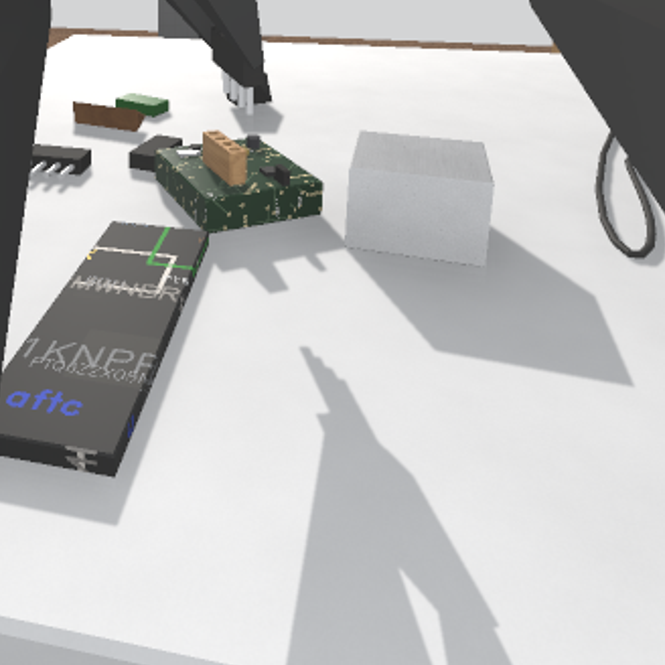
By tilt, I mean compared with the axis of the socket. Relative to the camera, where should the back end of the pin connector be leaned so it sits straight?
Away from the camera

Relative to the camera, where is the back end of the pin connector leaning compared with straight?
Toward the camera

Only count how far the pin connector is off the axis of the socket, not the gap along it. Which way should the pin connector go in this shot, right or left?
It should go left.

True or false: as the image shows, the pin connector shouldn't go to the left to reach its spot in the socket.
False

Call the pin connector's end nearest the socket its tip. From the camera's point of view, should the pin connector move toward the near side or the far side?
Toward the far side.

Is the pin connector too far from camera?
No
